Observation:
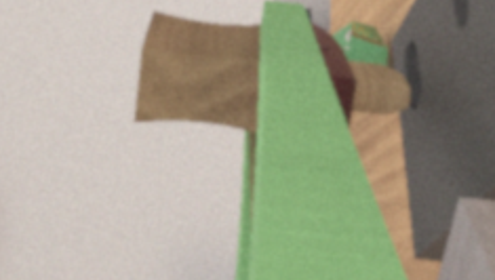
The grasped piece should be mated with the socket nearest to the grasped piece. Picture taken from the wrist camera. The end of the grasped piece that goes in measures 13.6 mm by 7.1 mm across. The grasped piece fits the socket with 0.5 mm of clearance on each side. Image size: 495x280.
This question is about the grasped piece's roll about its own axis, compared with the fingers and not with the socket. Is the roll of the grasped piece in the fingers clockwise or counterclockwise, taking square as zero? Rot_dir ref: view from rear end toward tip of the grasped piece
Counterclockwise

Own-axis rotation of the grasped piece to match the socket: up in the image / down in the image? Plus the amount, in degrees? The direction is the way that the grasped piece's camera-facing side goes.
Down, 37 deg

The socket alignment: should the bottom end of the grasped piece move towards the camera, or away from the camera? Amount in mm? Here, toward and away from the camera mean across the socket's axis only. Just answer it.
Away, 2.3 mm

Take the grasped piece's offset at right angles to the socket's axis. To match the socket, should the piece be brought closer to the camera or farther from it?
Farther

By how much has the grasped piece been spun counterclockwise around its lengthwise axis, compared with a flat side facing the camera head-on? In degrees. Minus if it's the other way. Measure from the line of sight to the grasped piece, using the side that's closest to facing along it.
-23

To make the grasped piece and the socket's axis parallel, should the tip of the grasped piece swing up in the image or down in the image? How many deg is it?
Down, 1 deg
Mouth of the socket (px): (411, 74)
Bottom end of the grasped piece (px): (403, 91)
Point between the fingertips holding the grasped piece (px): (272, 68)
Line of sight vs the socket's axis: 71 deg
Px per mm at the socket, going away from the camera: 1.6
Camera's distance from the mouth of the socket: 15.0 cm
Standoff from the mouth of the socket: 2.3 mm
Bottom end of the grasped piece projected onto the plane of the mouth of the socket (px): (414, 92)
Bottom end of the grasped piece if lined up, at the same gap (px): (400, 73)
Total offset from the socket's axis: 4.1 mm
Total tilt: 2 deg
